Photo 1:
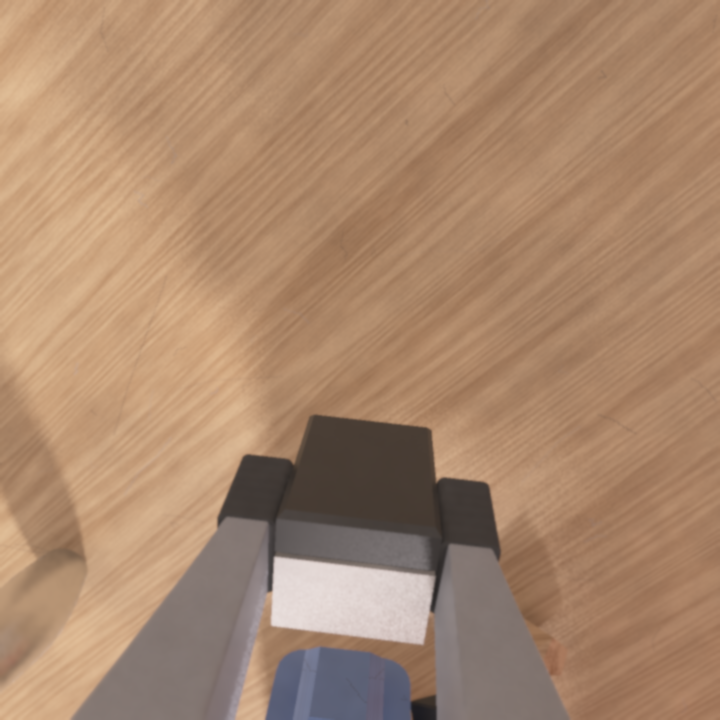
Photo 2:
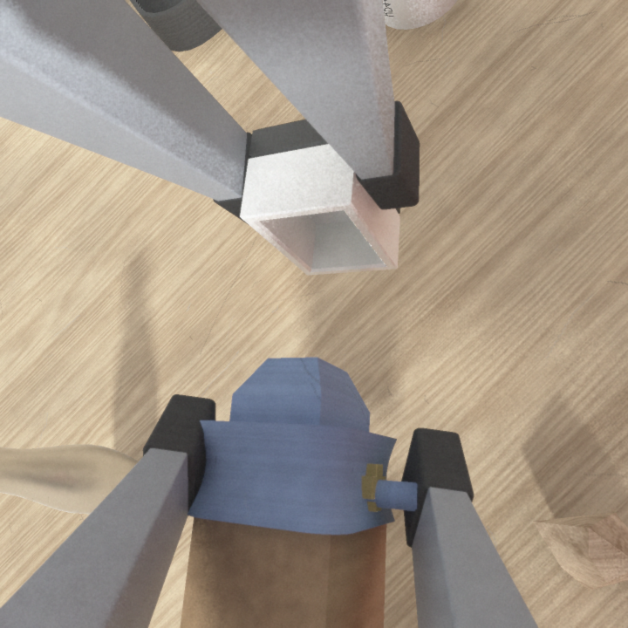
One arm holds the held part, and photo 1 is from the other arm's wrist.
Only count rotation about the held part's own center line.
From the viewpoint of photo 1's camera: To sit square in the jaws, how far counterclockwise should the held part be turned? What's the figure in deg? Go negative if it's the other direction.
25

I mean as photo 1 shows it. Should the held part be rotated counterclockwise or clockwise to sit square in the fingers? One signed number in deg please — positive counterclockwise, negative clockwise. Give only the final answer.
25
